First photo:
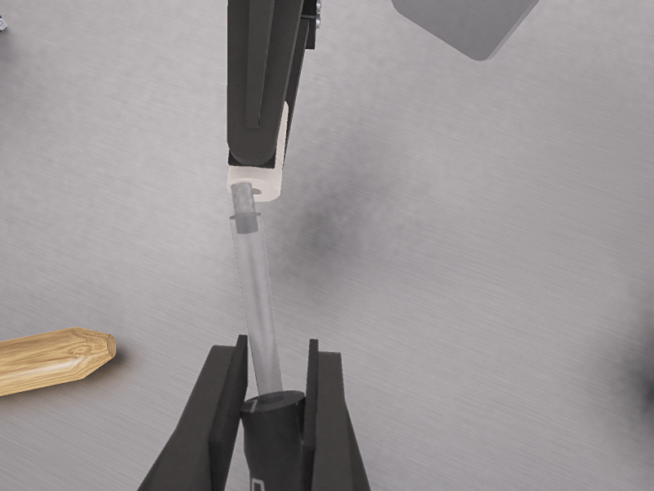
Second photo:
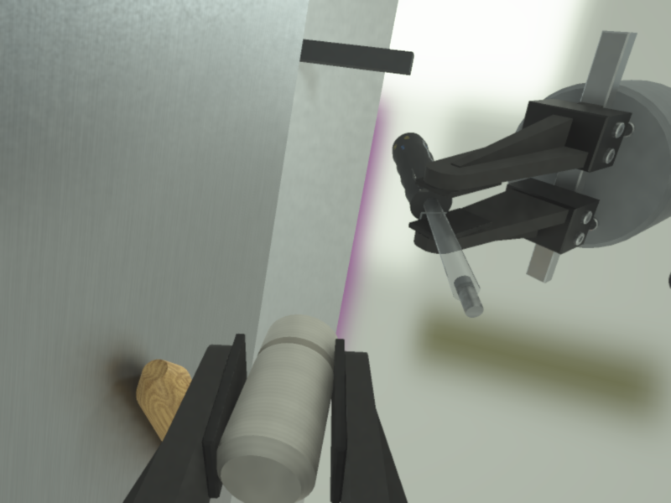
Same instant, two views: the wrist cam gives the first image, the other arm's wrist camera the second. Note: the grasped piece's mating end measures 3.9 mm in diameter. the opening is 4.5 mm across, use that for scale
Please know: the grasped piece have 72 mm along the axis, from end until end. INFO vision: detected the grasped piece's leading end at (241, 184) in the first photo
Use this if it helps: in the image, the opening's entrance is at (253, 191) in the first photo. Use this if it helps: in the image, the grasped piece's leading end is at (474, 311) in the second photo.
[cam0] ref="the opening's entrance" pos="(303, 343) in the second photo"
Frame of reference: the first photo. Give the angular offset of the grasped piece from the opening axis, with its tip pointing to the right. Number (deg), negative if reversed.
-15
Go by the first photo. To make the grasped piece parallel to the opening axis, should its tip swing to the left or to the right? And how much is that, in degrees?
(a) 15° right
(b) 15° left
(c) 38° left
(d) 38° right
a
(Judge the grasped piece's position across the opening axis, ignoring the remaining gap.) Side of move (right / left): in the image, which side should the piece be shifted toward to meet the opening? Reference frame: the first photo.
Right
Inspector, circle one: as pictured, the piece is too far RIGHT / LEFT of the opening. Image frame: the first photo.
Left
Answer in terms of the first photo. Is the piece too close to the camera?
Yes.
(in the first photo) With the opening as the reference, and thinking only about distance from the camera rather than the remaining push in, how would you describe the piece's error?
Closer to the camera than the target
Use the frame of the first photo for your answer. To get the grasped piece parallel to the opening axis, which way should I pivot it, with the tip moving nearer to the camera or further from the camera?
Further
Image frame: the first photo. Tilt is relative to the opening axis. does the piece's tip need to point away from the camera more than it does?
yes
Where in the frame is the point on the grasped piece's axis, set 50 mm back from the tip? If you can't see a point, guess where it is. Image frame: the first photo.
(280, 463)
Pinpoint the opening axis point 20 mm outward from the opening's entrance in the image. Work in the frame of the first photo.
(245, 263)
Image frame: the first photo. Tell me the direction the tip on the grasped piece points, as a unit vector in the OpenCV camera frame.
[-0.16, -0.98, 0.08]
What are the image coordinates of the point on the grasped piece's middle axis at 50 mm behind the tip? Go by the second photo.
(422, 182)
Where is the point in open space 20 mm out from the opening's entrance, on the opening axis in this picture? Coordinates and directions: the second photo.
(320, 287)
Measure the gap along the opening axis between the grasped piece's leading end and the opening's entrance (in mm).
14 mm
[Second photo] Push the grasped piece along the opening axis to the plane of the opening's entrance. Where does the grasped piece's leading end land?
(486, 356)
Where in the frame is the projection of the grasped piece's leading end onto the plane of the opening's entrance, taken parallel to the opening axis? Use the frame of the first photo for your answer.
(249, 119)
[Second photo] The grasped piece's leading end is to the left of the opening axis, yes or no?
No
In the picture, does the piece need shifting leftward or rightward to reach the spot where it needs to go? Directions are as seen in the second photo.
It needs shifting leftward.
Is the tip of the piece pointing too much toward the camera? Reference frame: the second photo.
No
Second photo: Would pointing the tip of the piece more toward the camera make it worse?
No
